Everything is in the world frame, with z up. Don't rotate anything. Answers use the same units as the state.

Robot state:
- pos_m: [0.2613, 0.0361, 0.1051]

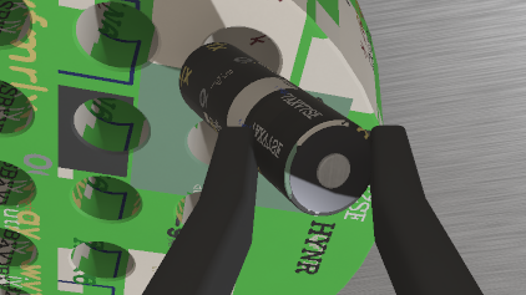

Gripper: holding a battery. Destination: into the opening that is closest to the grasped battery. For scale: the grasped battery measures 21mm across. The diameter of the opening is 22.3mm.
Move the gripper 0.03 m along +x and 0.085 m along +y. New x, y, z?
[0.2913, 0.1211, 0.1051]

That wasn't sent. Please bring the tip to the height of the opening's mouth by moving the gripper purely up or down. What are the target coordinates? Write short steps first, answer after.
Now at [0.2613, 0.0361, 0.1051]
Move by [0.0000, 0.0000, -0.0095]
x: 0.2613 + 0.0000 = 0.2613
y: 0.0361 + 0.0000 = 0.0361
z: 0.1051 - 0.0095 = 0.0956
Answer: [0.2613, 0.0361, 0.0956]
